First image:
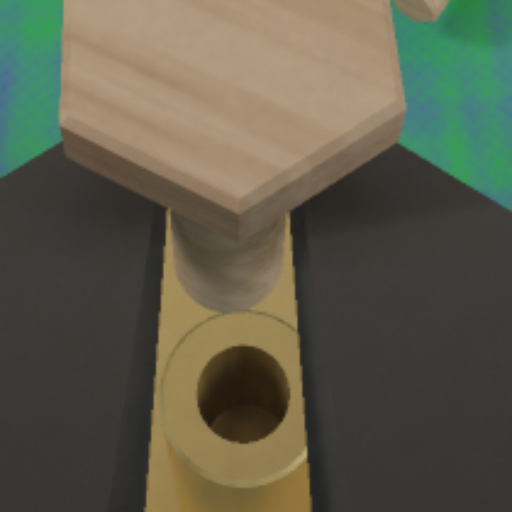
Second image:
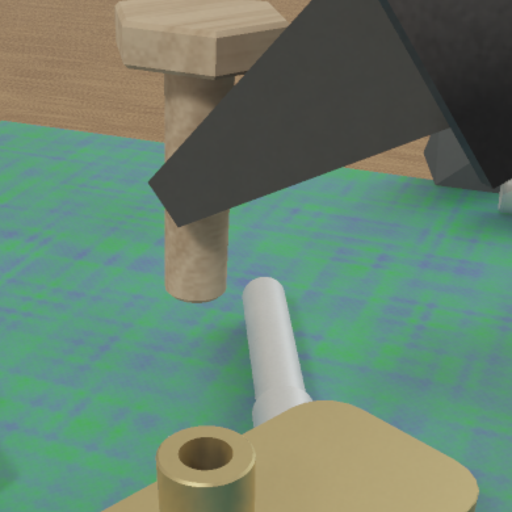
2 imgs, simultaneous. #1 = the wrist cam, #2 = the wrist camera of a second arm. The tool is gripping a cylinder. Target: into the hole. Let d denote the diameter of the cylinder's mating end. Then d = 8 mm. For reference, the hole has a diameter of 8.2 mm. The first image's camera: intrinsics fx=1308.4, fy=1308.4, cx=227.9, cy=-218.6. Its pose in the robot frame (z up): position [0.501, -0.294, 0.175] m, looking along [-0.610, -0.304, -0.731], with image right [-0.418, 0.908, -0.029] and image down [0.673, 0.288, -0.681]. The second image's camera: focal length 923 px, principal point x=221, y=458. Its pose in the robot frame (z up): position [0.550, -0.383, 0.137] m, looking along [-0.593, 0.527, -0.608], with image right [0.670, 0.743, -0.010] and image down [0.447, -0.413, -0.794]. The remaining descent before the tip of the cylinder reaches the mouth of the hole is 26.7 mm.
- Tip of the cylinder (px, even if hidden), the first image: x=228, y=260
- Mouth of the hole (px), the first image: x=243, y=393
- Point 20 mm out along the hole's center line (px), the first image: x=237, y=304
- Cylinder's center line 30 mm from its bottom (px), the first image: x=228, y=57
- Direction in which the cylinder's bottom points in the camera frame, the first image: [0.00, 0.66, 0.76]
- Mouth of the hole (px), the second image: x=205, y=453
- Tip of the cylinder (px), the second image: x=195, y=291
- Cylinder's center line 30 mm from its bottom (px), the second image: x=200, y=45
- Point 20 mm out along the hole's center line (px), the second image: x=202, y=335
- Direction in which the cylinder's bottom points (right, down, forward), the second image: [-0.03, 0.80, 0.60]
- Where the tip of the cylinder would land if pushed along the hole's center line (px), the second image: x=200, y=454
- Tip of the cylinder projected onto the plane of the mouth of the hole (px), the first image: x=237, y=386

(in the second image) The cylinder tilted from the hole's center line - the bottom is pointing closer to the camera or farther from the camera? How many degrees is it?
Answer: Closer, 1°

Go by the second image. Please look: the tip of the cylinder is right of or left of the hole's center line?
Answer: Left

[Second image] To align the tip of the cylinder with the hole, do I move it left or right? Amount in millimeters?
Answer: Right, 0.8 mm

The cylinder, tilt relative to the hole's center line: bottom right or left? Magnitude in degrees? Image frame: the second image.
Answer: Left, 3°

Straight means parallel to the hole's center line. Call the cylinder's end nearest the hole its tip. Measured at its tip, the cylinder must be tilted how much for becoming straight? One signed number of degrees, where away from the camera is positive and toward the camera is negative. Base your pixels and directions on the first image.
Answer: -2°

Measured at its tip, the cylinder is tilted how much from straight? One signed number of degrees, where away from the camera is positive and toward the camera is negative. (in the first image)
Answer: +2°
